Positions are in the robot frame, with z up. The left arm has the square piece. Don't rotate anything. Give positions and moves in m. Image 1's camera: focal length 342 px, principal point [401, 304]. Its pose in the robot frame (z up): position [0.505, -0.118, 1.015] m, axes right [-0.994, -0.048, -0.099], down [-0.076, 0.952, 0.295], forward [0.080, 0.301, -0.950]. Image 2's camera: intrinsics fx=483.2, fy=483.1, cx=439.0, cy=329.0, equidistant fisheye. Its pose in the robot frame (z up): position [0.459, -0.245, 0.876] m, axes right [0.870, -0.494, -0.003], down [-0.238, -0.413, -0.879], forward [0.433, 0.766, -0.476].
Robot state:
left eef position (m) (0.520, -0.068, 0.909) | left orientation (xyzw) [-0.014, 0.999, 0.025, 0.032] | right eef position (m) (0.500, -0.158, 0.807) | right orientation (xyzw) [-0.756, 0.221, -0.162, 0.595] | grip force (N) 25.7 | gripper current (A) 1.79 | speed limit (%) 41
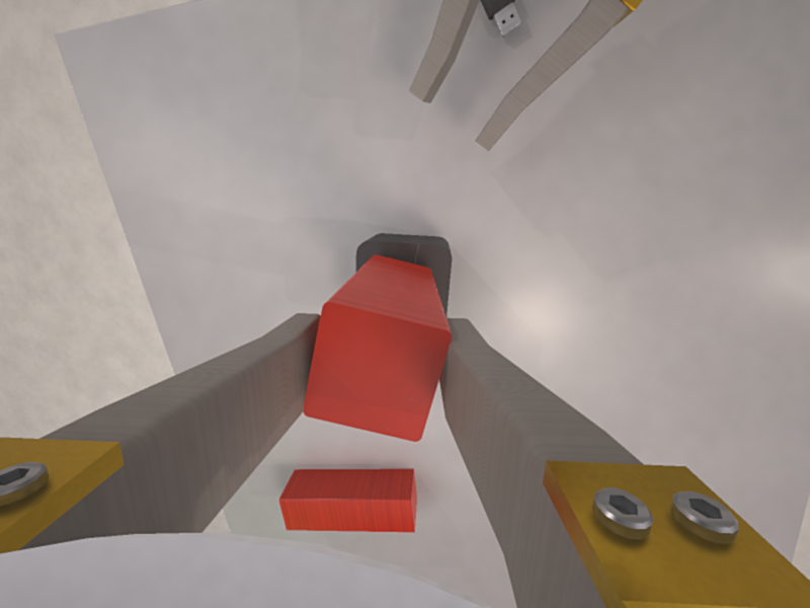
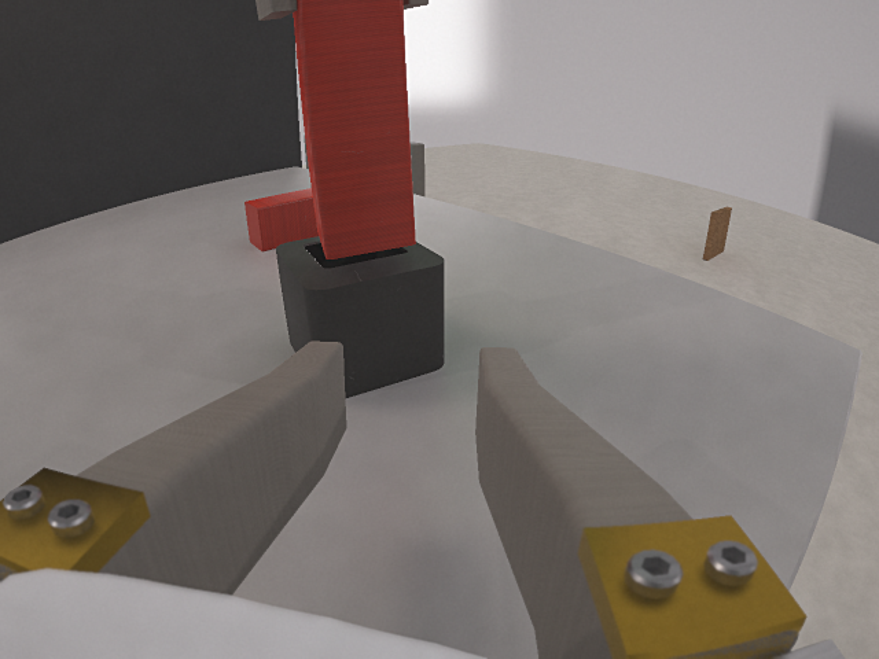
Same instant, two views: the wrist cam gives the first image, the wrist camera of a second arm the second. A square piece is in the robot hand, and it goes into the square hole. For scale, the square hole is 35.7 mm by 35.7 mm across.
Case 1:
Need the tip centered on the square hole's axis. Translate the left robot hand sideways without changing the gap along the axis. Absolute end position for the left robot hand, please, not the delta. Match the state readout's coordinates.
(0.519, -0.057, 0.909)
